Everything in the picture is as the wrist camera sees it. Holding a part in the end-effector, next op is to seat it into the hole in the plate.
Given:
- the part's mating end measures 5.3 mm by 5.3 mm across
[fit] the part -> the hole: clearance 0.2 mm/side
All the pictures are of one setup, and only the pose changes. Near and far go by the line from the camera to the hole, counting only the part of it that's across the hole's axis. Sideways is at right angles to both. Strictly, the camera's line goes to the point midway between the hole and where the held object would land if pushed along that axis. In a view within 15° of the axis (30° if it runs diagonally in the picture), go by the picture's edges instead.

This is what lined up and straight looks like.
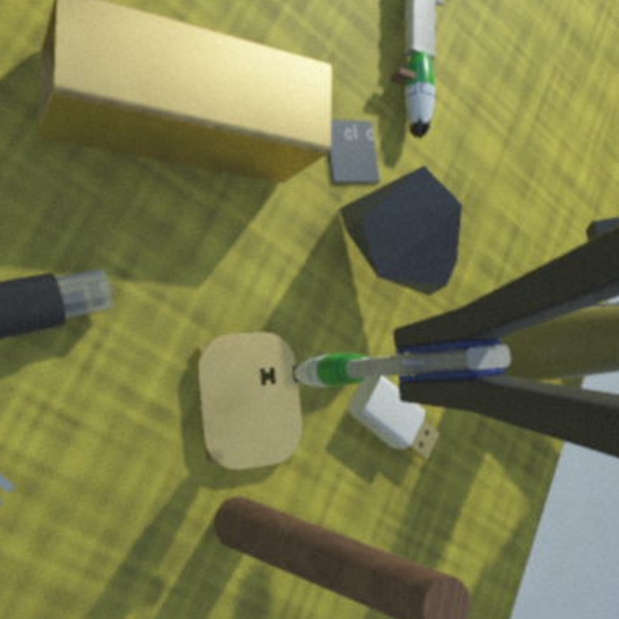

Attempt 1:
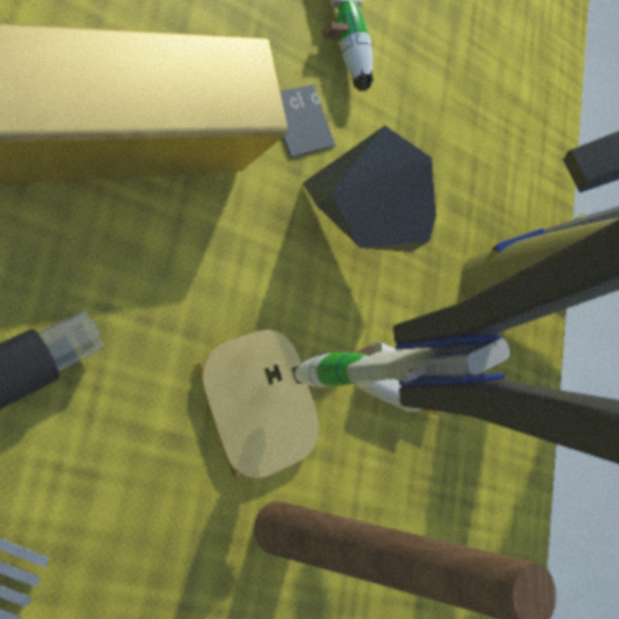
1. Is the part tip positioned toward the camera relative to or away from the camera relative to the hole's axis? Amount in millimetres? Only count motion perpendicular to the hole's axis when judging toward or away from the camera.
away, 1.5 mm
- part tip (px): (296, 373)

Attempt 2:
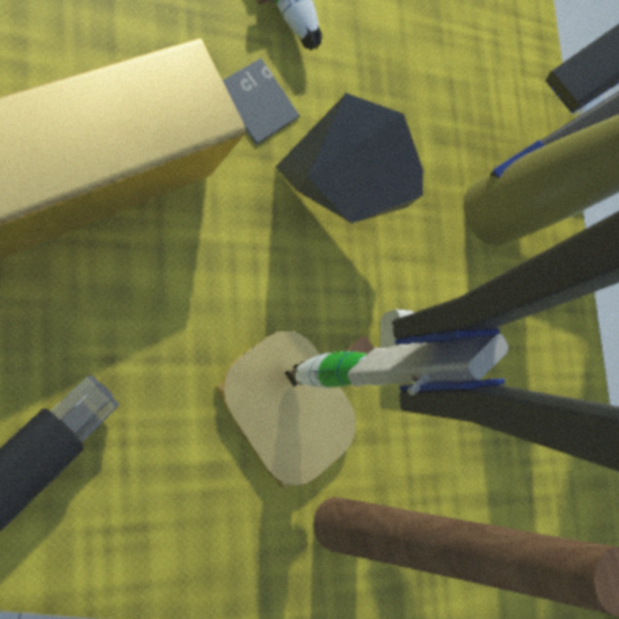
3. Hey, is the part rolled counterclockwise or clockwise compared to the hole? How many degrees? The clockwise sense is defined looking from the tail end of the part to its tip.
counterclockwise, 3°
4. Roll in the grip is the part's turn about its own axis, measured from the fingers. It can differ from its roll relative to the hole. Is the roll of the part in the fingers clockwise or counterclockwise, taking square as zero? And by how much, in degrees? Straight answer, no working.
counterclockwise, 31°
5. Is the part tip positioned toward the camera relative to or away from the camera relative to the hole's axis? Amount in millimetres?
toward, 1.4 mm
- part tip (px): (296, 373)

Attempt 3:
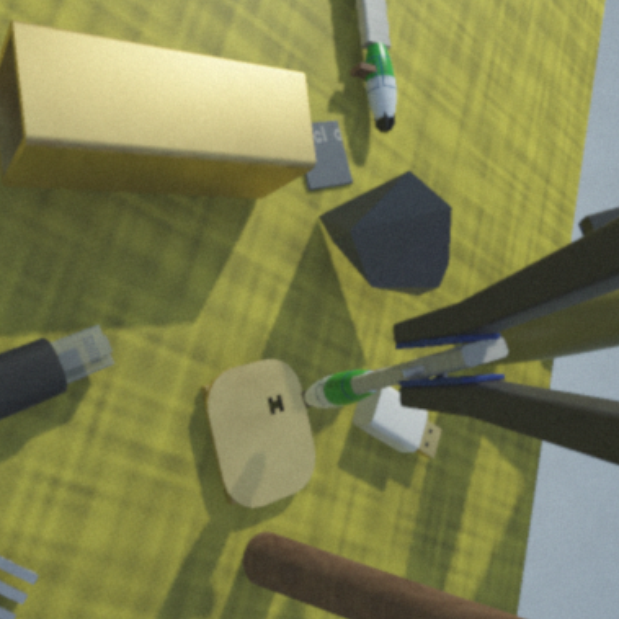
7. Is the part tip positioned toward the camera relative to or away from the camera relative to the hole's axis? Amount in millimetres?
away, 3.6 mm
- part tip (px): (306, 398)

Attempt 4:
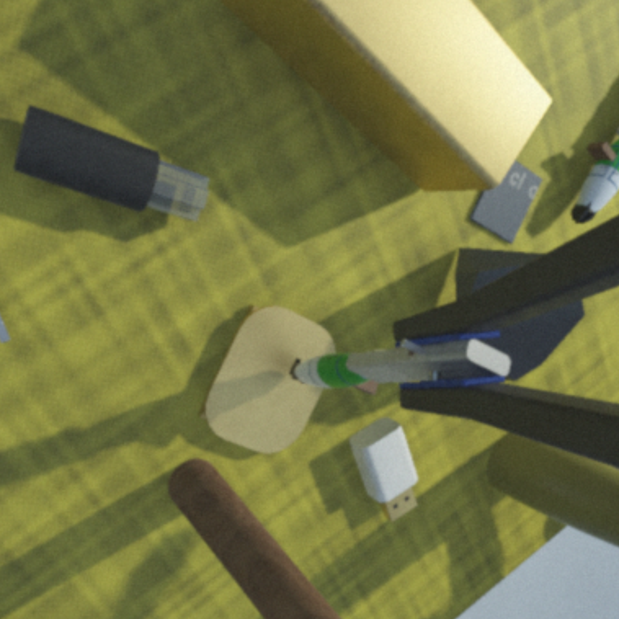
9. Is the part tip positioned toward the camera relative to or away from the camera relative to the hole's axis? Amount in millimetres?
toward, 2.0 mm
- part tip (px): (296, 374)

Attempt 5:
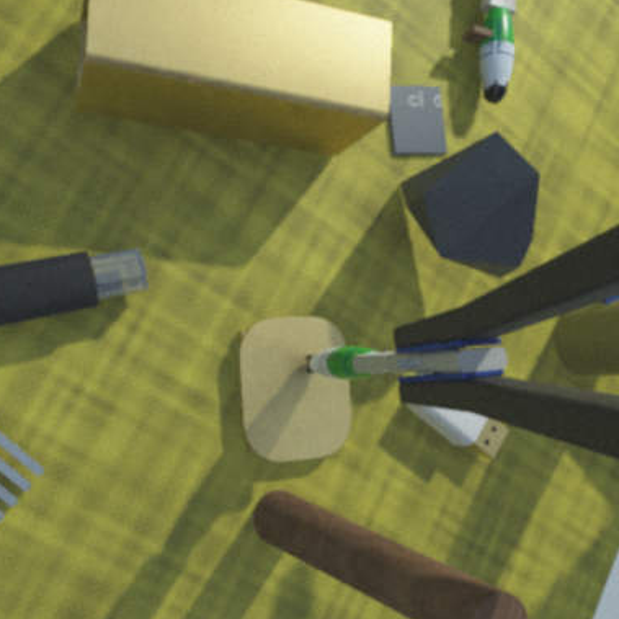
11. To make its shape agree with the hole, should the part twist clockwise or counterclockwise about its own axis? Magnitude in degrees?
clockwise, 1°
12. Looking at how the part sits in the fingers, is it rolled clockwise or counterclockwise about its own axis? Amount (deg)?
0°
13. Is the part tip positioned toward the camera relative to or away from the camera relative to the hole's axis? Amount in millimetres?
toward, 1.5 mm
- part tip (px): (312, 363)

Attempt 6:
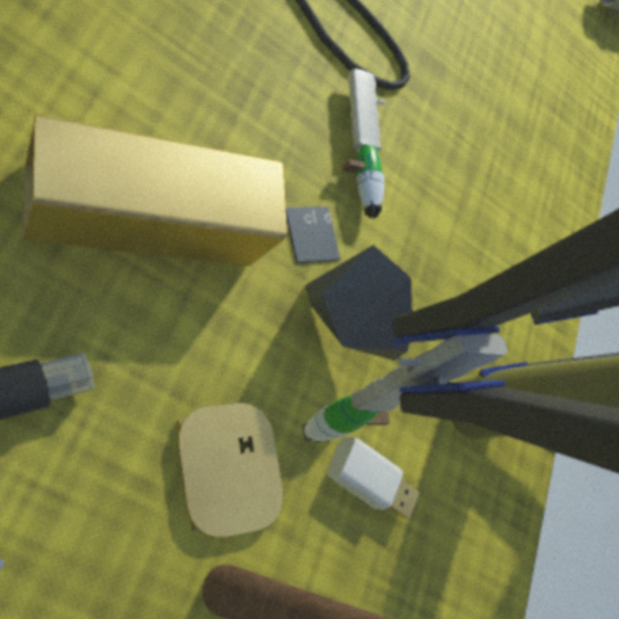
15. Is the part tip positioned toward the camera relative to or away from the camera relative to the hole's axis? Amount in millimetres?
away, 3.4 mm
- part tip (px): (306, 436)

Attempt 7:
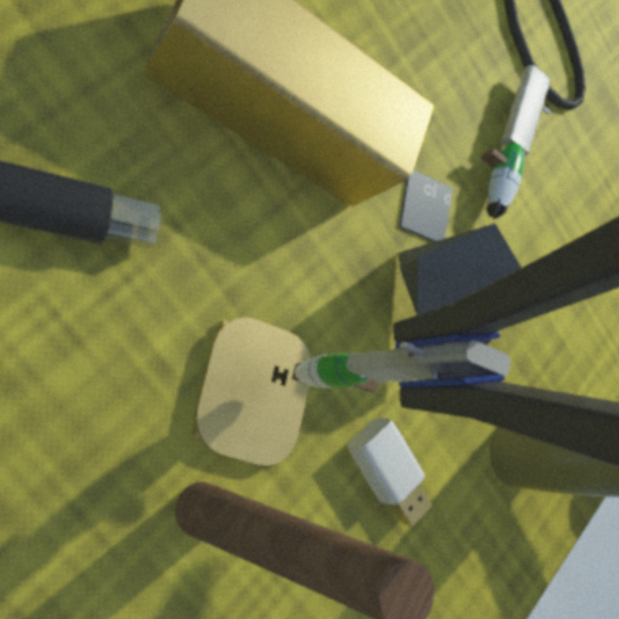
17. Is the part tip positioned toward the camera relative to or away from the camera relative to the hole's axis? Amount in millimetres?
toward, 0.1 mm
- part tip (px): (296, 374)
